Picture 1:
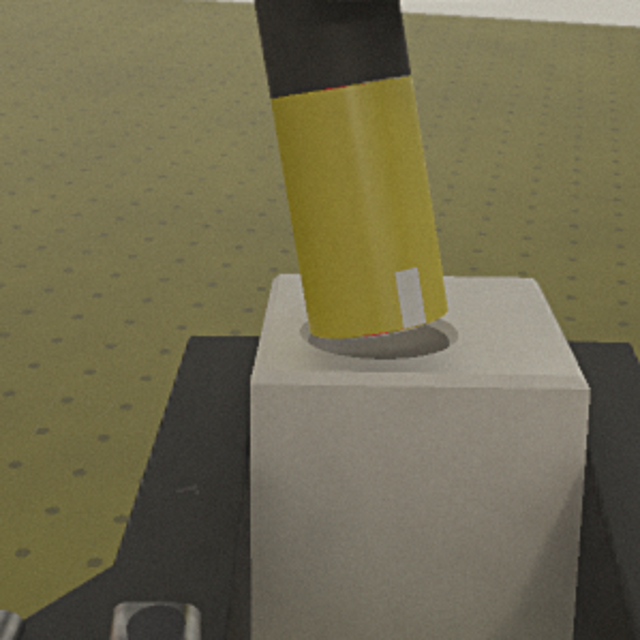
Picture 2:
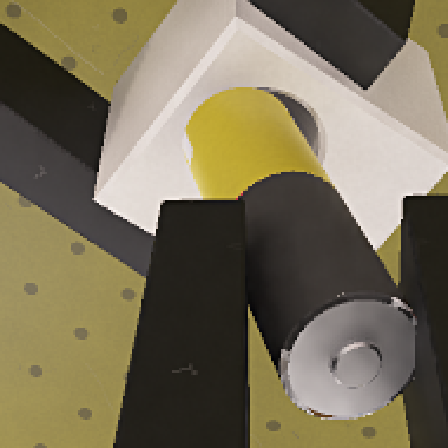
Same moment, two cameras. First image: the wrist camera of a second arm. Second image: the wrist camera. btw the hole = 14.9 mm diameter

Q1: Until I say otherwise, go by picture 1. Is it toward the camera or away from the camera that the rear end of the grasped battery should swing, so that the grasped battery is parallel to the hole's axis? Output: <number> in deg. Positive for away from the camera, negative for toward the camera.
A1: -8
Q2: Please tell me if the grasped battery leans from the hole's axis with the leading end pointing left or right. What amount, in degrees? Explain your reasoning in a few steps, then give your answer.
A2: Leading end at (379, 324)
30 mm back along its center line: (331, 29)
If it were straight, that would be at (386, 26)
The difference has a component of 55.8 px left
At about 10.26 px/mm, that's 55.8 / 10.26 = 5.4 mm
Its rear end leans asin(5.4 / 30) = 10° that way, so its leading end points right
=> right, 10°
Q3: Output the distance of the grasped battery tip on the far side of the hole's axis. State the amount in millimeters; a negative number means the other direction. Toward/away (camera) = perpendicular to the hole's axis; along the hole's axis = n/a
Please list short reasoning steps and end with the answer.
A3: Picture 1: leading end at (379, 324), hole at (379, 332)
Picture 2: leading end at (237, 138), hole at (262, 145)
Let g be the gap along the axis, d the offset away from picture 1's camera, and s the offset to the right in picture 1
s ≈ 0.0 mm
In picture 1 it looks 0.8 mm out along the axis: 0.95 g + 0.32 d = 0.8
In picture 2 it looks -3.0 mm across the axis (right is positive): 0.78 d - 0.62 s = -3.0
Solving: g = 2.1 mm, d = -3.8 mm
=> -3.8
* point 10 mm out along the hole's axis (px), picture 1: (381, 240)
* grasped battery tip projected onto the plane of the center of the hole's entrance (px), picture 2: (238, 129)
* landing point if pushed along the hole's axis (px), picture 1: (379, 344)
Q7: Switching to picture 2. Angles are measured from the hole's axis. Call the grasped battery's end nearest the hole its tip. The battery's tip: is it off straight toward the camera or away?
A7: Away, by 3°.
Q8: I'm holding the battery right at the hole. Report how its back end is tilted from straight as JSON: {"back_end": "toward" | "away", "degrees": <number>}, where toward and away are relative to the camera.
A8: {"back_end": "toward", "degrees": 3}
